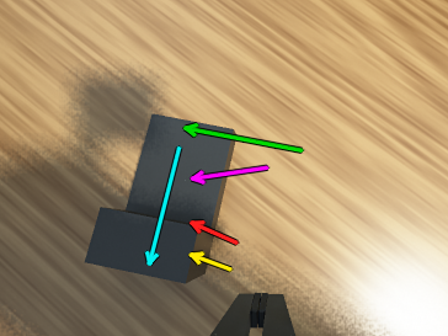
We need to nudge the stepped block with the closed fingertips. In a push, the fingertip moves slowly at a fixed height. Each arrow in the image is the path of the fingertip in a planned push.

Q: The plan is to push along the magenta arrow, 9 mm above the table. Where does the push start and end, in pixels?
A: From (266, 167) to (192, 178)

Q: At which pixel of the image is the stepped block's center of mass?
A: (169, 211)

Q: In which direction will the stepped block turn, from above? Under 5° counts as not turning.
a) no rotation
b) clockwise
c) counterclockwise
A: c
